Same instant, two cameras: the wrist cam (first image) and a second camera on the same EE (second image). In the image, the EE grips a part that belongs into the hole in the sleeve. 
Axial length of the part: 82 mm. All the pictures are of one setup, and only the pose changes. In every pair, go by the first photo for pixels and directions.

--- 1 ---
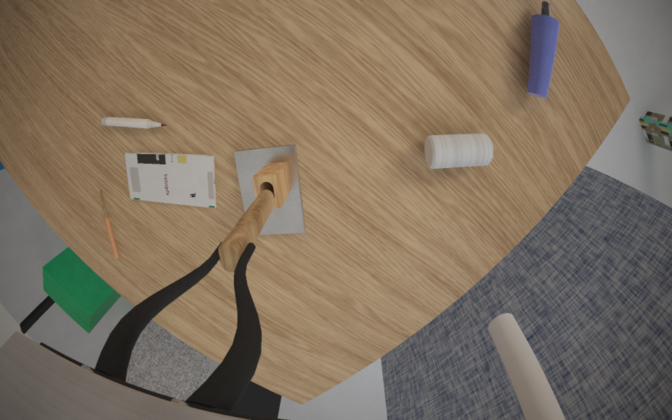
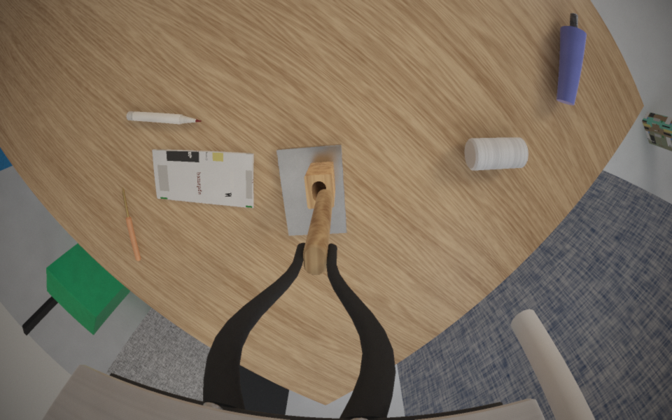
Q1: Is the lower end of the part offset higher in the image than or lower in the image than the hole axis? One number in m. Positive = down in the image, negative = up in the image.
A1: -0.001
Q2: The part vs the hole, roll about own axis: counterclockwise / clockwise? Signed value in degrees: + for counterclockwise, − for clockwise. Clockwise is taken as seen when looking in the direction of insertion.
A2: -4.8
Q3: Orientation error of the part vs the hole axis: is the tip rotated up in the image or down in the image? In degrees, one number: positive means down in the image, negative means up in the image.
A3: 0.0
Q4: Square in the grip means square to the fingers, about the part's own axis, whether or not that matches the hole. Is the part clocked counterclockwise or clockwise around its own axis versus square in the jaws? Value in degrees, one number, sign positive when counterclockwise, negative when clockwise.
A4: 0.0
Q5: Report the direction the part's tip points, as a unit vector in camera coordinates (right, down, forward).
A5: [0.02, -0.38, 0.92]
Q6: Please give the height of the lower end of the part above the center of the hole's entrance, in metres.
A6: 0.023 m

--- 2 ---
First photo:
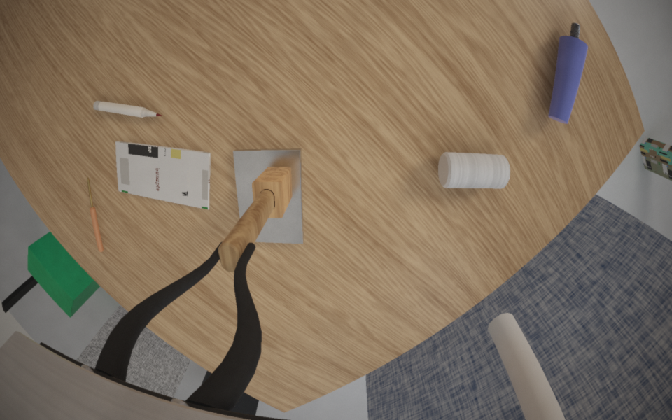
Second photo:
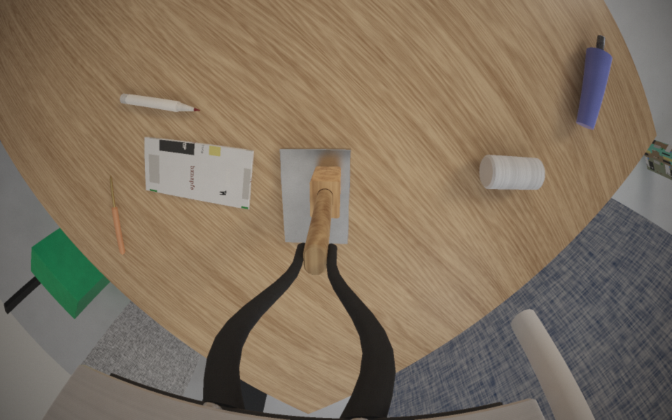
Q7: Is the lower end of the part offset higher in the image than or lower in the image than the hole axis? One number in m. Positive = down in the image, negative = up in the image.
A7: 0.000
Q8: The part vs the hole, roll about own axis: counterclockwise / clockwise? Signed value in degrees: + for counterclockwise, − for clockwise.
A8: 0.0
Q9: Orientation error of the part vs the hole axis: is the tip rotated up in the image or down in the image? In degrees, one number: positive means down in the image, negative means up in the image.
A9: 0.0
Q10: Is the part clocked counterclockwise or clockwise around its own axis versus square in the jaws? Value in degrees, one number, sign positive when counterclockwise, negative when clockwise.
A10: 0.0
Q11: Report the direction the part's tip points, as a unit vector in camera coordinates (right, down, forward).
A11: [0.02, -0.38, 0.92]
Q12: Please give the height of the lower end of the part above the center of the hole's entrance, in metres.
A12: 0.000 m

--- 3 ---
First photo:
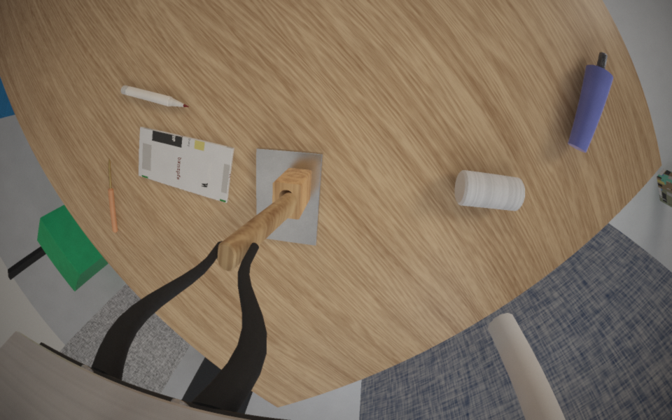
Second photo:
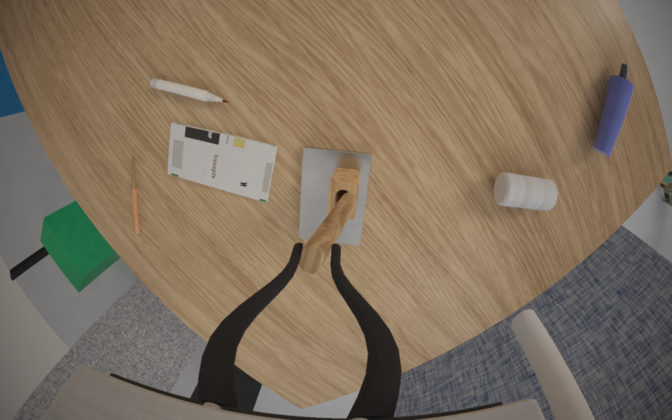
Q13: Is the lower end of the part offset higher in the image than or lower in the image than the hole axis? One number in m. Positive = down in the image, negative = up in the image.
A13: -0.002
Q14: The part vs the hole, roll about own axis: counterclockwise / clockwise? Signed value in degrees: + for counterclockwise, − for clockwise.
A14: -12.2
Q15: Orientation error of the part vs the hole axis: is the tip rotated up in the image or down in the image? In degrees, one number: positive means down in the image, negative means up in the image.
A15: 0.9
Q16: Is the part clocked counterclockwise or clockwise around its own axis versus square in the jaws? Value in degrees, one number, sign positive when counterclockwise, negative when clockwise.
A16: -16.6
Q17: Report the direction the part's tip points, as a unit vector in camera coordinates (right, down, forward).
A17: [0.26, -0.35, 0.90]
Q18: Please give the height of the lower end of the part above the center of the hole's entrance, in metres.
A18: 0.009 m

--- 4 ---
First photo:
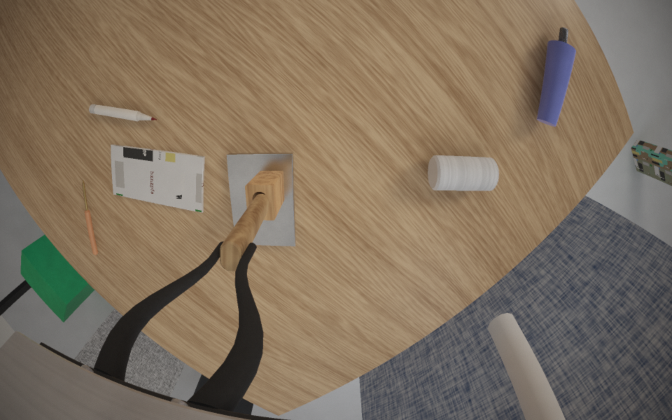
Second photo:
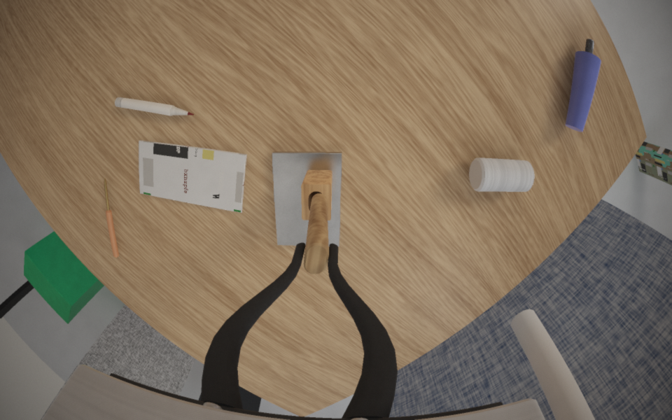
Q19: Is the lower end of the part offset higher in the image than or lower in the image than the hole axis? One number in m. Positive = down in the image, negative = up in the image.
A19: 0.000
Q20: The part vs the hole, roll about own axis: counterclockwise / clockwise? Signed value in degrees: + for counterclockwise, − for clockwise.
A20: -9.5
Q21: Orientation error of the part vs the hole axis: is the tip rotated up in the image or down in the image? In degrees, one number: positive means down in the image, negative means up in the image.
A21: 1.8
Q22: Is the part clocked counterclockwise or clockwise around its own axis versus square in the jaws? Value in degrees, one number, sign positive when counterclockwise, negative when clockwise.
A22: -9.8
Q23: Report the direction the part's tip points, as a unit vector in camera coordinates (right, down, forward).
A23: [-0.04, -0.34, 0.94]
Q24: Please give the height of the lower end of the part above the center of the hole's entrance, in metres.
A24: 0.003 m

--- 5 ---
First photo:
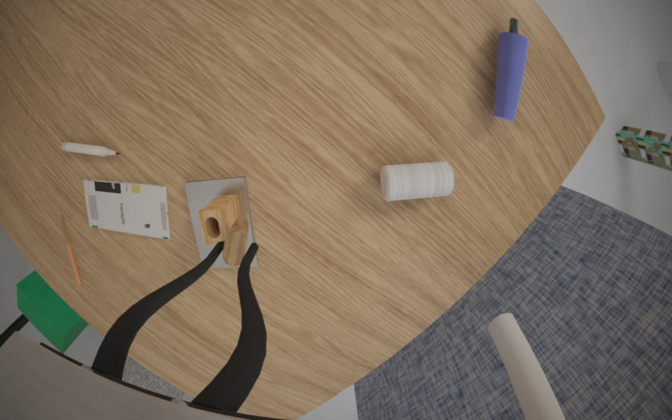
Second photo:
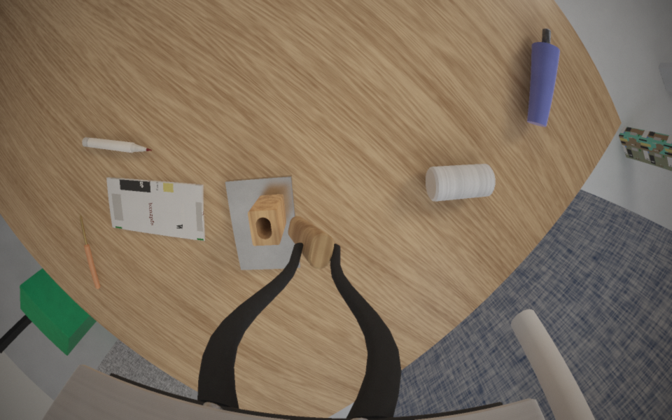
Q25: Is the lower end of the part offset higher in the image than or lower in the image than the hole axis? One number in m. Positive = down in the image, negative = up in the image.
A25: -0.002
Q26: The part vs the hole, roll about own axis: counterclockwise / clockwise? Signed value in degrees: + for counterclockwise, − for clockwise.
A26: -18.6
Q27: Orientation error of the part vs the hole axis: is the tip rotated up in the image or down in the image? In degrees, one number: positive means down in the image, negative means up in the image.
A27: 13.2
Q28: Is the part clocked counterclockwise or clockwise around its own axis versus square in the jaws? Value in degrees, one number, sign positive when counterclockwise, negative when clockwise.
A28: -12.4
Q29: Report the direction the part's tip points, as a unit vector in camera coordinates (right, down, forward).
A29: [-0.28, -0.08, 0.96]
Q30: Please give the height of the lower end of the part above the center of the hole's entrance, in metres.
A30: 0.003 m

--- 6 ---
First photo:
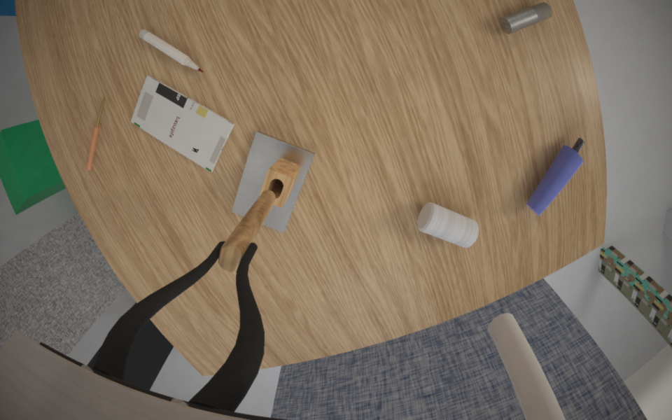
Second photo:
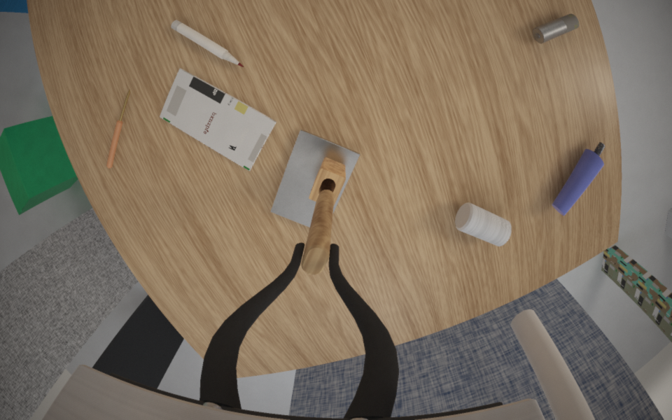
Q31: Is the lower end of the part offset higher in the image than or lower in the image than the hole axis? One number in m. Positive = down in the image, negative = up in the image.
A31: 0.000
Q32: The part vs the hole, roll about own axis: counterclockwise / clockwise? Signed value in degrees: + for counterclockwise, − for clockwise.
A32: 0.0
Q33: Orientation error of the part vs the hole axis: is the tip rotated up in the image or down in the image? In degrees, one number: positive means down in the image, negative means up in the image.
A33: -0.1
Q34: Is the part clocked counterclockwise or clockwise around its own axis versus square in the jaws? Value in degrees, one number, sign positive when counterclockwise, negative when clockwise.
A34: -22.0
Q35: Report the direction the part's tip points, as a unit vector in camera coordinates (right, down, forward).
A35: [0.02, -0.38, 0.92]
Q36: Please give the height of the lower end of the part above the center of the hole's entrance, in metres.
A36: 0.028 m
